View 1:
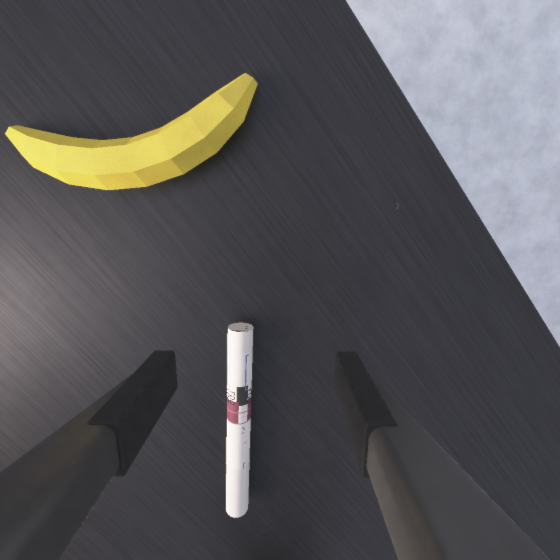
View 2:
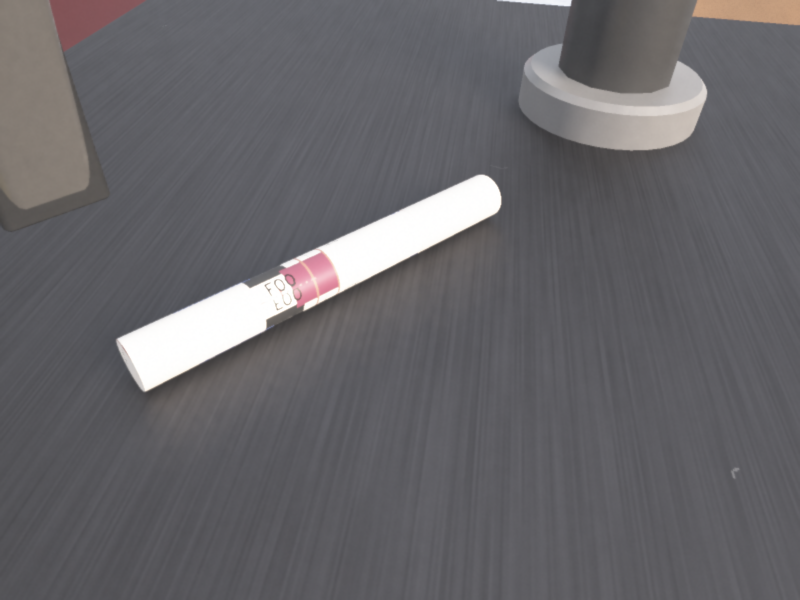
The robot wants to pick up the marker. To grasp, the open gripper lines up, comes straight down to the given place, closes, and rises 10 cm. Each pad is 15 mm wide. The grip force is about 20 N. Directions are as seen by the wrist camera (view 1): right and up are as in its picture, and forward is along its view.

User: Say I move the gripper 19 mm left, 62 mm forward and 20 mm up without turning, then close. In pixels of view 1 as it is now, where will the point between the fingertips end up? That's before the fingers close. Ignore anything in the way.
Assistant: [232, 308]

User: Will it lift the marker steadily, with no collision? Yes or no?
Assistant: No

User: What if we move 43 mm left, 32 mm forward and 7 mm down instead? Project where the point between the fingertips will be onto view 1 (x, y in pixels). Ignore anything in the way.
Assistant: [177, 365]

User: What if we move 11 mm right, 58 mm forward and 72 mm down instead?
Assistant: [281, 458]
